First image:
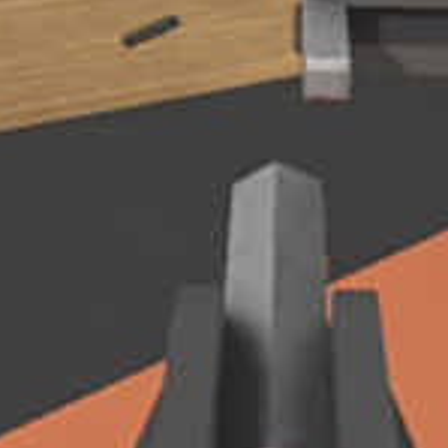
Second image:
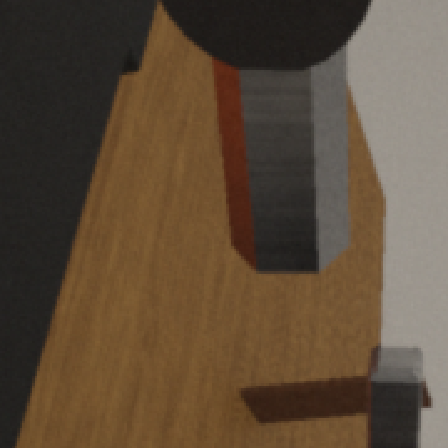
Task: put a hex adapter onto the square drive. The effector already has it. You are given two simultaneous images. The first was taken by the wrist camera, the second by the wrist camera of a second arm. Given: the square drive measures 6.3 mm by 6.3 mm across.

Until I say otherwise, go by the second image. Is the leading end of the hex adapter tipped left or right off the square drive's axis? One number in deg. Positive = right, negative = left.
0
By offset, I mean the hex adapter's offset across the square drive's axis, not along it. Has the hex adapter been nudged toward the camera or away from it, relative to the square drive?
Away from it
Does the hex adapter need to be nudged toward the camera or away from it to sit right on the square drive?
Toward it
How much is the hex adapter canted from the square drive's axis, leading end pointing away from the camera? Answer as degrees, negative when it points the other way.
0
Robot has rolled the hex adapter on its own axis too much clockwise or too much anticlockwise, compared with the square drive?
anticlockwise
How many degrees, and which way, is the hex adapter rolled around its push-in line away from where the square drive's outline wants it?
5° counterclockwise.
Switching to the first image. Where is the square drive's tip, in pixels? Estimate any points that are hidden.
(327, 82)
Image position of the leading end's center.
(279, 201)
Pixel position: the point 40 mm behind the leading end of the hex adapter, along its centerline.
(276, 426)
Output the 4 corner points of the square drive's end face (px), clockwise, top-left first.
(308, 65), (347, 66), (345, 99), (307, 99)
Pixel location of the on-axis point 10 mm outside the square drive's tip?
(329, 121)
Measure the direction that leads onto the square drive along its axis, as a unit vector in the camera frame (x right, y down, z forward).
[-0.01, -0.56, 0.83]
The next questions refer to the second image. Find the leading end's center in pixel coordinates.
(290, 248)
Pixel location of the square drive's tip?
(396, 357)
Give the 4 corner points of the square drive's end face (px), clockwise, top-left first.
(375, 343), (419, 345), (417, 372), (372, 370)
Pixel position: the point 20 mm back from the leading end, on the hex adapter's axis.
(280, 77)
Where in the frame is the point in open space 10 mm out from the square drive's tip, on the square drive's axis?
(398, 285)
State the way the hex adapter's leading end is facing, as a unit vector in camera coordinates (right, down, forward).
[-0.02, 0.79, 0.62]
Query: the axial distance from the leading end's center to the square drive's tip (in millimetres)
10 mm
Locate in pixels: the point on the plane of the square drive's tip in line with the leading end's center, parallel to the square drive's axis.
(295, 321)
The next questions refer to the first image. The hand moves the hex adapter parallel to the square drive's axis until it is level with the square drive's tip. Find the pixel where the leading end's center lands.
(279, 159)
